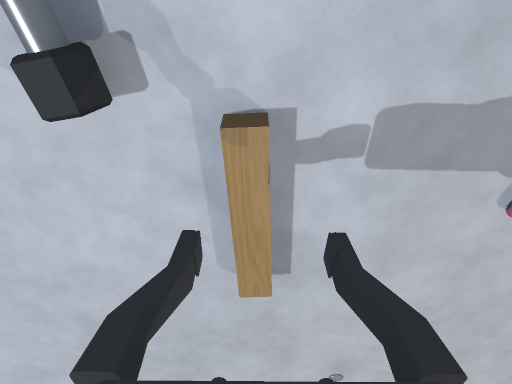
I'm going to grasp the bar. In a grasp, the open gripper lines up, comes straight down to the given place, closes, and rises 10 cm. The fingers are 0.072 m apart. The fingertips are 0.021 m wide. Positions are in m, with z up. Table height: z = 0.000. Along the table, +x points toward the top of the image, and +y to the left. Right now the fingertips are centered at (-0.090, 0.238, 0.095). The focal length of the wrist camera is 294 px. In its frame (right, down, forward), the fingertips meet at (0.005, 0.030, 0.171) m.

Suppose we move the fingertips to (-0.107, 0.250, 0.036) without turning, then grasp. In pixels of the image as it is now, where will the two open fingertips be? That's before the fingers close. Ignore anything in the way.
(199, 206) and (292, 208)

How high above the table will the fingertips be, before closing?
0.036 m

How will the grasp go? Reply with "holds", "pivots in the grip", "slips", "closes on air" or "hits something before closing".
closes on air

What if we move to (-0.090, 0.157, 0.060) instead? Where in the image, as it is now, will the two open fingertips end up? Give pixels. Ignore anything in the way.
(328, 206) and (434, 208)

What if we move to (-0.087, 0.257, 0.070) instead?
(176, 212) and (288, 214)

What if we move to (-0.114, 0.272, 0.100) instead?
(149, 279) and (267, 281)

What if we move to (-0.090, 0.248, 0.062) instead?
(193, 208) and (300, 210)
